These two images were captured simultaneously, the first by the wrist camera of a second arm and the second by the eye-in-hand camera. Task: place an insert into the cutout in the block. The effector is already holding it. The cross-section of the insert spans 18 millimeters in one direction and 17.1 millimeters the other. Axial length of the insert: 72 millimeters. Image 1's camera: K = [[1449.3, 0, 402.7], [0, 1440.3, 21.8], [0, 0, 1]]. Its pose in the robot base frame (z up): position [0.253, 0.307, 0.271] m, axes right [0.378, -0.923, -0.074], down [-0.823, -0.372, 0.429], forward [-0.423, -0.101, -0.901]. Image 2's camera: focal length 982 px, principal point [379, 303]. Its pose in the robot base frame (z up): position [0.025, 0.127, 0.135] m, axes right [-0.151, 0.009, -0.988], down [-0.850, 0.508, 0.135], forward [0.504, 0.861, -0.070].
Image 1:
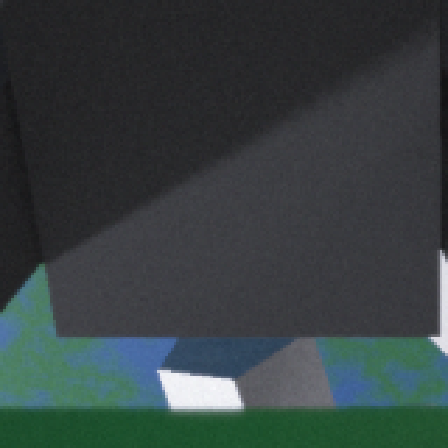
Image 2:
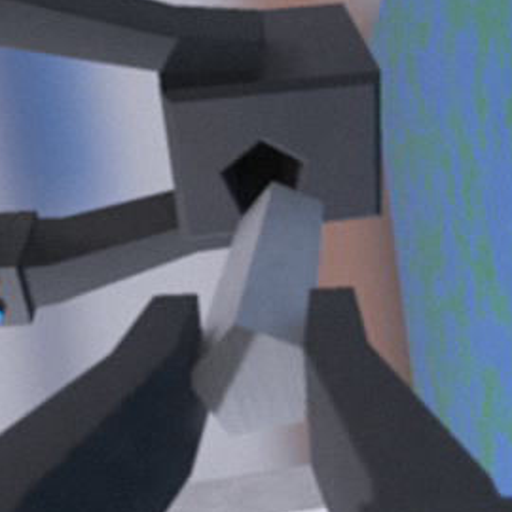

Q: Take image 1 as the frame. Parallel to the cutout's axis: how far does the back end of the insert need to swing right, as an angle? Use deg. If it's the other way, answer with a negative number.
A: -11.3
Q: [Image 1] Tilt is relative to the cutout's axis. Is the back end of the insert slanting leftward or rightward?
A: It slants rightward.
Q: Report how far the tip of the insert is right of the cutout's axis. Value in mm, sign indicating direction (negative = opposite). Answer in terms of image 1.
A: -1.0
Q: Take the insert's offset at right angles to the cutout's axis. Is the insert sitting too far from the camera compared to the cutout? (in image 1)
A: Yes
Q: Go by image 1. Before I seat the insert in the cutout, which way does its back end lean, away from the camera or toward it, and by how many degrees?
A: Toward the camera, by 12.9 degrees.
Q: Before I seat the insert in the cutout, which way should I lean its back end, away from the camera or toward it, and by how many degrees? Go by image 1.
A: Away from the camera, by 12.9 degrees.
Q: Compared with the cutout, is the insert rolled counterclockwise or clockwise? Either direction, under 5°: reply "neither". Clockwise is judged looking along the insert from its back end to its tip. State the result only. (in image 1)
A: Counterclockwise
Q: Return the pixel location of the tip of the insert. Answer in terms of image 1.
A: [235, 336]
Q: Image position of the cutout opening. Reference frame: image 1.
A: [233, 224]
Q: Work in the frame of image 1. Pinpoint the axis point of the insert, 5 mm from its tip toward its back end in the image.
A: [247, 373]
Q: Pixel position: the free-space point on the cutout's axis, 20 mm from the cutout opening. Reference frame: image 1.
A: [246, 362]
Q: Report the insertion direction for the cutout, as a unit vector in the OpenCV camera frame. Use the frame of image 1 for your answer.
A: [-0.02, -0.87, -0.50]
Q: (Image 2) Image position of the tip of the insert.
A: [285, 225]
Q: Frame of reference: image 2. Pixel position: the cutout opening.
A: [265, 179]
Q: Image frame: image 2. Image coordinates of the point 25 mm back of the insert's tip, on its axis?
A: [276, 267]
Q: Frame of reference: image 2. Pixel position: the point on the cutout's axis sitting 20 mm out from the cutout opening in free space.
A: [276, 225]
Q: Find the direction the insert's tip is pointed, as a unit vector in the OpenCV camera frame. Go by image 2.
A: [-0.02, -0.39, 0.92]
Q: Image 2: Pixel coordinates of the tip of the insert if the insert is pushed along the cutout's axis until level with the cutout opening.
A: [274, 184]
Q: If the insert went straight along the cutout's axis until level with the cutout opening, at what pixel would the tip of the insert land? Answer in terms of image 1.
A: [223, 213]
